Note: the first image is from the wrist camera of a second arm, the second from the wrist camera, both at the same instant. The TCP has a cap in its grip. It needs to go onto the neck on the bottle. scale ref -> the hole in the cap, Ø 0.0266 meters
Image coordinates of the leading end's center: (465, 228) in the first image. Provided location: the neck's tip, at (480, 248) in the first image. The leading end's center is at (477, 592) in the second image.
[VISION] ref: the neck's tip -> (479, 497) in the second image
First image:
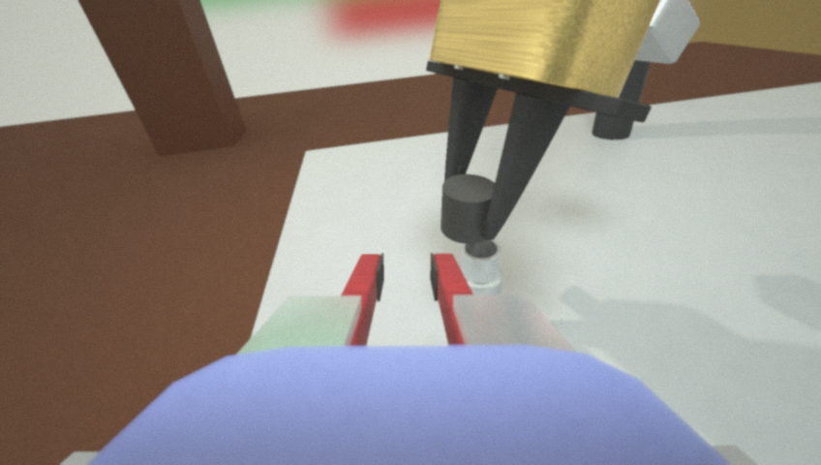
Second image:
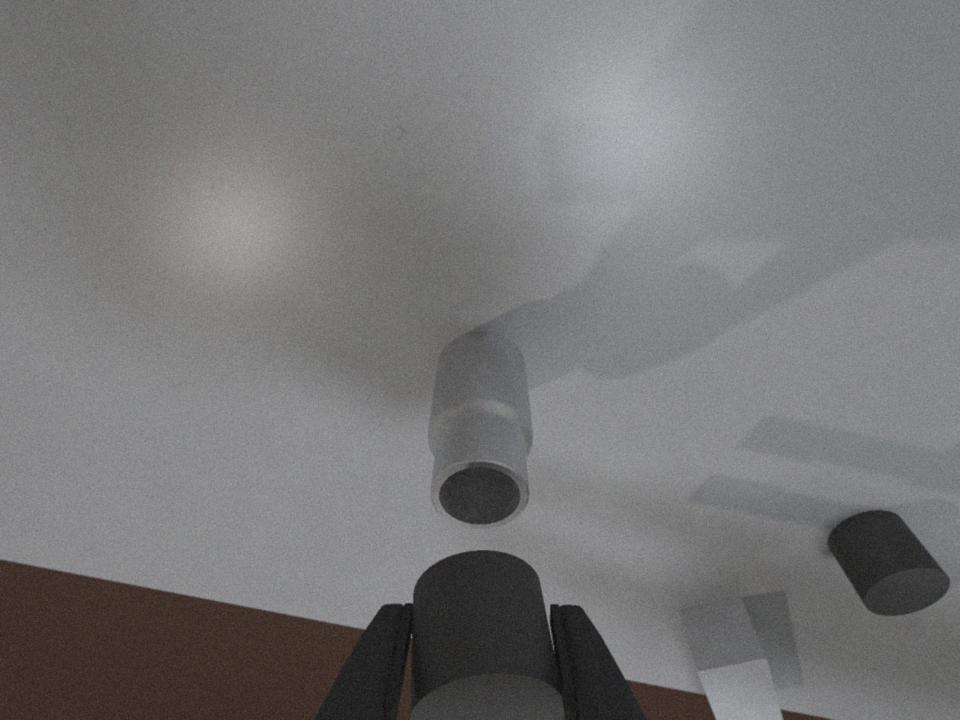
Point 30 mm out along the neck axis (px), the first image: (482, 206)
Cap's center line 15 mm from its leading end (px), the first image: (467, 206)
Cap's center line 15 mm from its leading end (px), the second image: (482, 653)
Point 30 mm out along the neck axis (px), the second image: (478, 605)
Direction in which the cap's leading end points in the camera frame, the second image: [-0.08, -0.53, 0.84]
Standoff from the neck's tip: 1.92 cm
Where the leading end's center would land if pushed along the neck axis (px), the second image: (478, 527)
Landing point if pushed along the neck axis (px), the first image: (465, 253)

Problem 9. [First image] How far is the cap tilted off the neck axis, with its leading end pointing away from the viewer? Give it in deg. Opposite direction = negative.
3

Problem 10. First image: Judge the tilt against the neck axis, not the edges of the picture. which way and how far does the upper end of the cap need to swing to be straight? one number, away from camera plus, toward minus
+3°

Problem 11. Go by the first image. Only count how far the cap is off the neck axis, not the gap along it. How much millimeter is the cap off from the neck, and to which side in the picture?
9.4 mm to the left

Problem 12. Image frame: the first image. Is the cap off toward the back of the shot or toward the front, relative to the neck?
Toward the front

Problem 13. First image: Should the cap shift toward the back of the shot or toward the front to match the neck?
Toward the back

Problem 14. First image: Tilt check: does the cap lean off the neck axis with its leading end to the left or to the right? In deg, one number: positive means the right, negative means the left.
-4

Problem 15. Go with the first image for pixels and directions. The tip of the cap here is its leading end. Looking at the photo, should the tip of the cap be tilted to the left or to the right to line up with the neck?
To the right.
